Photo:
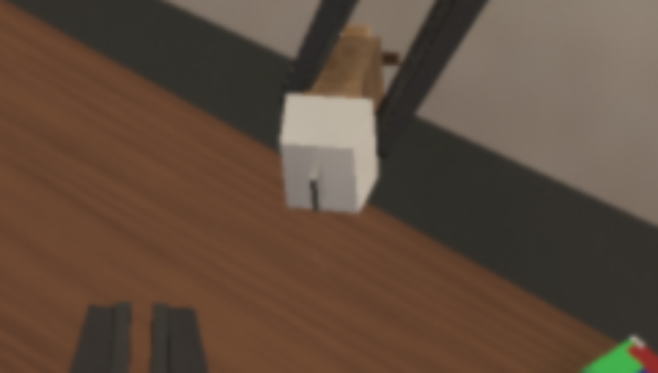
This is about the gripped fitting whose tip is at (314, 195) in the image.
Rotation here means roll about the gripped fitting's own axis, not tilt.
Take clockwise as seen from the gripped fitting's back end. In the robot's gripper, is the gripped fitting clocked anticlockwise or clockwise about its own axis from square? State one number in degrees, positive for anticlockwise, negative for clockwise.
-29
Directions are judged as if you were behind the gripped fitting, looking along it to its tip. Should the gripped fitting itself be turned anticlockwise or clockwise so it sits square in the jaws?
Anticlockwise
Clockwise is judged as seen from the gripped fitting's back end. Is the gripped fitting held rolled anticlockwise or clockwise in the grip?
Clockwise
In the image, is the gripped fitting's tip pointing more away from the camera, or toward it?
Toward
